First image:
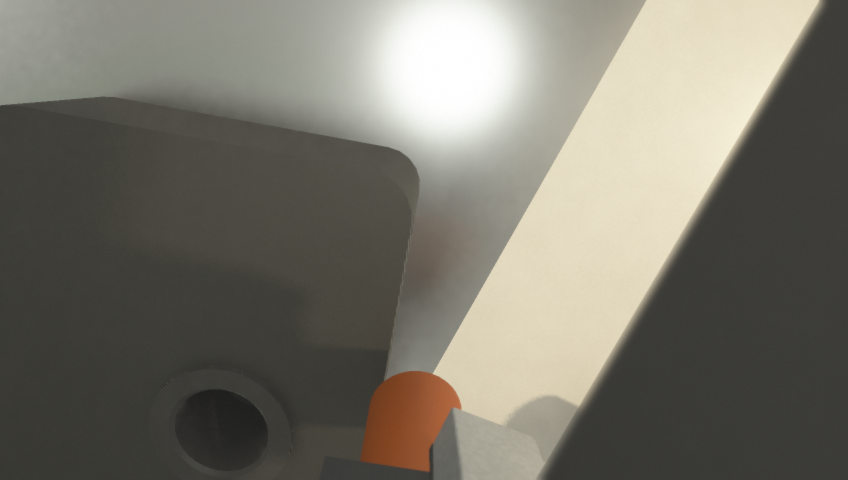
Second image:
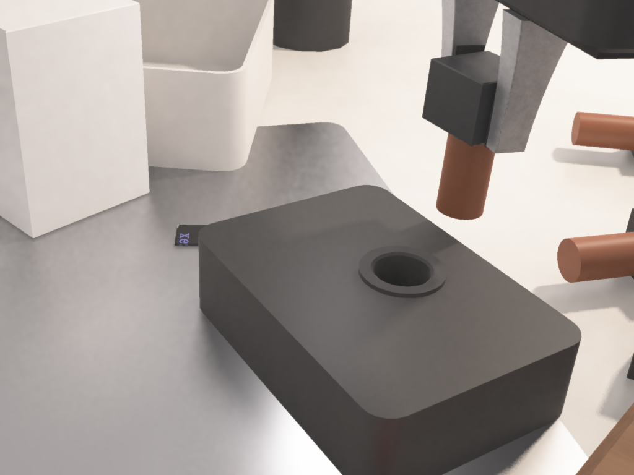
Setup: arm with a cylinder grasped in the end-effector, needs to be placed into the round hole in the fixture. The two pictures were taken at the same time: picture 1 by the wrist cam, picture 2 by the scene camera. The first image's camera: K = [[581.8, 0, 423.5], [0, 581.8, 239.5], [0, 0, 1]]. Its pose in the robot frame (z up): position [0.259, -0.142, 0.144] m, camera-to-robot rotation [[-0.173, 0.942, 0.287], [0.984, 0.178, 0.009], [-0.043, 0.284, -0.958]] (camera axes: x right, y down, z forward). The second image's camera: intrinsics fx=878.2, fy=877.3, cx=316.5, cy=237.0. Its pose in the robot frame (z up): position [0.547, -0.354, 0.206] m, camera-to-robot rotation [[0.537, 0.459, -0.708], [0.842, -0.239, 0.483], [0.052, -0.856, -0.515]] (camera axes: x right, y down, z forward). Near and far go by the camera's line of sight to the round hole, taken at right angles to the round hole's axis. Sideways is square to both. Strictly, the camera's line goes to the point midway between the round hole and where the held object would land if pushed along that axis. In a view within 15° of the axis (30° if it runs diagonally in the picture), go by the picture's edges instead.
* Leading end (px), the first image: [415, 412]
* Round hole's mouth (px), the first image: [219, 433]
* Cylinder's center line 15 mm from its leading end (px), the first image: [413, 460]
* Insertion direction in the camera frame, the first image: [0.04, -0.28, 0.96]
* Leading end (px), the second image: [459, 208]
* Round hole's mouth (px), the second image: [402, 268]
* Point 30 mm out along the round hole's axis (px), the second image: [411, 195]
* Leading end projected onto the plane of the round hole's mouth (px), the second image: [457, 220]
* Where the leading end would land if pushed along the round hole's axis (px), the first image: [416, 396]
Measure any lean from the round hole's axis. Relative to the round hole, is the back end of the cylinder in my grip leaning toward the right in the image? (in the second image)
Yes
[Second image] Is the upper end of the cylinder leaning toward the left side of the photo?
No
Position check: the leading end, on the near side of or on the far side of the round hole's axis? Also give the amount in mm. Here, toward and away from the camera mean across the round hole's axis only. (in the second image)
Far side, 40.9 mm
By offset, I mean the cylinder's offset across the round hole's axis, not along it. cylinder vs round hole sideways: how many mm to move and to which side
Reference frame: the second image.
18.0 mm, left
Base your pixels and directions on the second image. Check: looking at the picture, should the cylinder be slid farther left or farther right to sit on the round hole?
Farther left
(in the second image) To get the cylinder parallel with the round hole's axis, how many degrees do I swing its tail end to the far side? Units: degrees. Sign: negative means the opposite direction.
-1
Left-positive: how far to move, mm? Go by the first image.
36.8 mm
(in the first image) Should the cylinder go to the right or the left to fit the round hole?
It should go to the left.
